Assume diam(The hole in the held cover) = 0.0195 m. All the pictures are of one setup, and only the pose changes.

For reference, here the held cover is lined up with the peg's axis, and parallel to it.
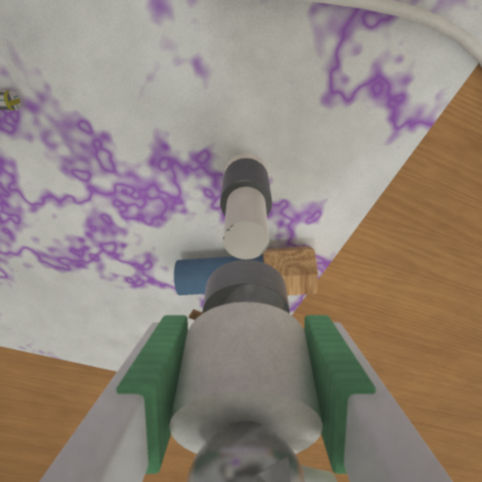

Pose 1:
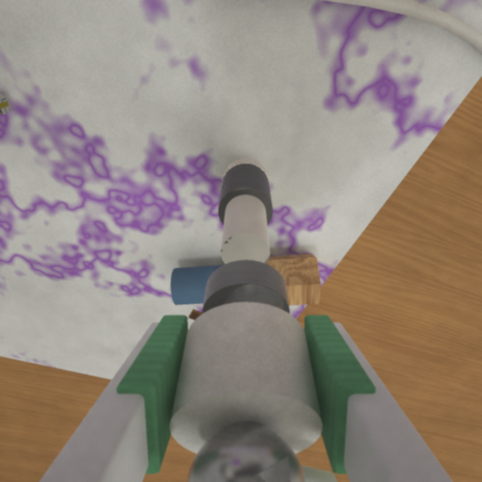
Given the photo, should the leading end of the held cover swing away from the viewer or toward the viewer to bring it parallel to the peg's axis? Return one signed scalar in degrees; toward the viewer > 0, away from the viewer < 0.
0
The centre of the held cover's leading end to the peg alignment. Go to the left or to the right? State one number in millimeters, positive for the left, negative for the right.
0.2
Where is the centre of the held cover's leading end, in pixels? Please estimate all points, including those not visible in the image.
(246, 290)

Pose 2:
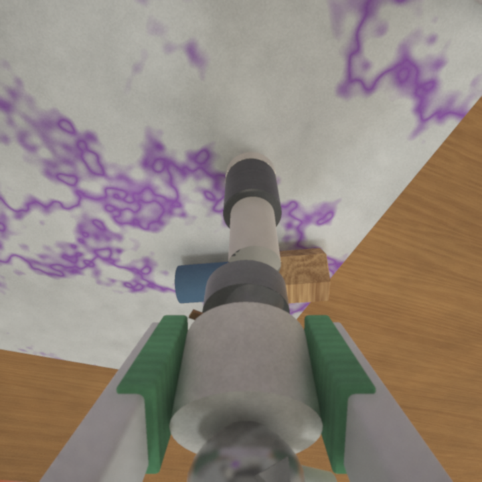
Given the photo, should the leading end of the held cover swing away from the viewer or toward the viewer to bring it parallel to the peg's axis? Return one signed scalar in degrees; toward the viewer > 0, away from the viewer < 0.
5
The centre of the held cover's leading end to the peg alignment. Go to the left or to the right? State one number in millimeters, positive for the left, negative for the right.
-2.9
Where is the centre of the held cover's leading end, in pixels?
(246, 290)
